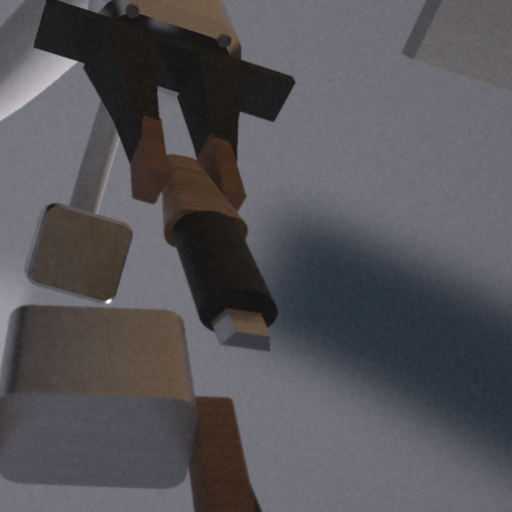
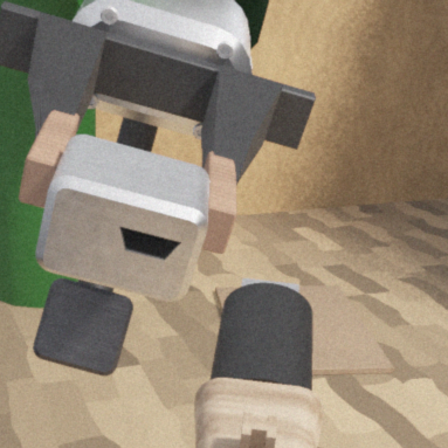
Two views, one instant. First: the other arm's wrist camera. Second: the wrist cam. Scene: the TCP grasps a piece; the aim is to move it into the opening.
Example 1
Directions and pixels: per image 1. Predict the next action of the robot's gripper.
Swing the piece's tail end 5.2 degrees to the right, pivoting on its tip. Roll it 12.0 degrees clockwise, as seen from its tail end. Shift the piece 23.8 mm to the left and 5.5 mm toward the viewer. Then push it straight in.
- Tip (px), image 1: (249, 341)
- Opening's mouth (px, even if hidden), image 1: (121, 354)
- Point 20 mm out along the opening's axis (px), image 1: (119, 288)
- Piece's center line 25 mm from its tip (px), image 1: (218, 264)
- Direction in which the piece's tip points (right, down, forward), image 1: [0.06, 0.57, -0.82]
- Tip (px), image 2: (269, 289)
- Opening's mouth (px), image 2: (147, 245)
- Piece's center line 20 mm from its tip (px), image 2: (264, 346)
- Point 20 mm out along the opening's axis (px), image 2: (138, 300)
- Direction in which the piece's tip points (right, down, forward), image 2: [0.09, -0.52, 0.85]
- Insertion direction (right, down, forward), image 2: [0.01, -0.54, 0.84]
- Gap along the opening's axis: 5.0 mm
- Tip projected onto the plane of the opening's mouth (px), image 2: (268, 276)
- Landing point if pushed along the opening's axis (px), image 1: (254, 359)

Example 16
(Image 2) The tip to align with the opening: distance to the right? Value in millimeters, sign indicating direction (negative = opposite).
-23.6
